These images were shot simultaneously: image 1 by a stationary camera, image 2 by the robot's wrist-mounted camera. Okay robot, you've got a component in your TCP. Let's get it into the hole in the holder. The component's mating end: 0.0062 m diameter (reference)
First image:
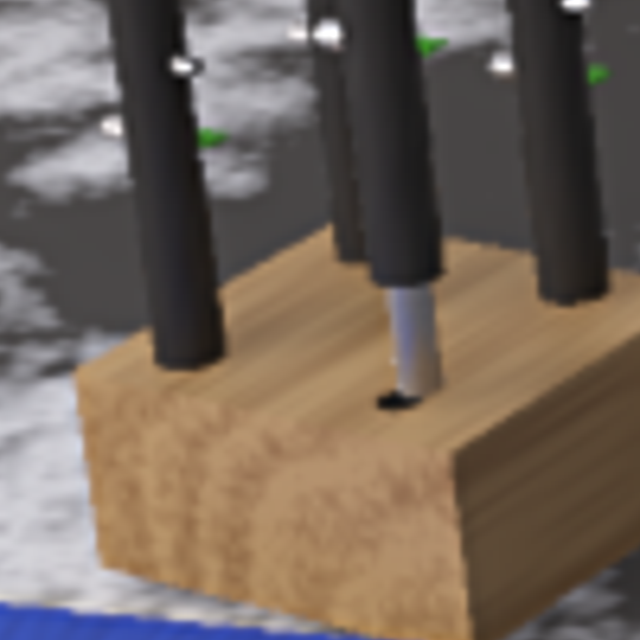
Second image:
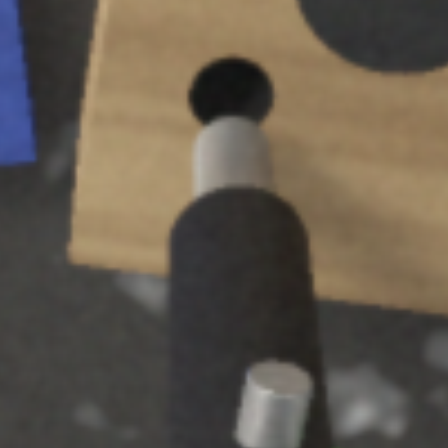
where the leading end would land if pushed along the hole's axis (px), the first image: (423, 403)
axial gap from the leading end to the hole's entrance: 2.2 mm
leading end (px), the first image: (421, 388)
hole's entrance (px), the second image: (231, 96)
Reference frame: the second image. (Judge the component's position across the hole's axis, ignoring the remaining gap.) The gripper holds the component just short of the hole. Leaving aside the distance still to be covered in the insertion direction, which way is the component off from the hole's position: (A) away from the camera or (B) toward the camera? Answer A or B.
A
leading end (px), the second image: (232, 150)
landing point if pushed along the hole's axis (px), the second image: (231, 138)
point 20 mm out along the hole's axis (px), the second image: (238, 209)
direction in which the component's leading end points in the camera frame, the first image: [0.10, 0.95, 0.30]
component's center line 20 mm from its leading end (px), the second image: (239, 270)
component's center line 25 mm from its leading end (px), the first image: (400, 215)
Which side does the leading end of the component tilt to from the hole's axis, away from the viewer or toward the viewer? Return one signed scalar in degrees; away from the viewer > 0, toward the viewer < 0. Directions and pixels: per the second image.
0
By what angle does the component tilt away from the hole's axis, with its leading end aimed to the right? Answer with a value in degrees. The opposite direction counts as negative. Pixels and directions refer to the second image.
0
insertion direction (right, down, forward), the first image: [0.10, 0.95, 0.30]
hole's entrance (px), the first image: (398, 400)
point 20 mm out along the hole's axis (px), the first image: (382, 263)
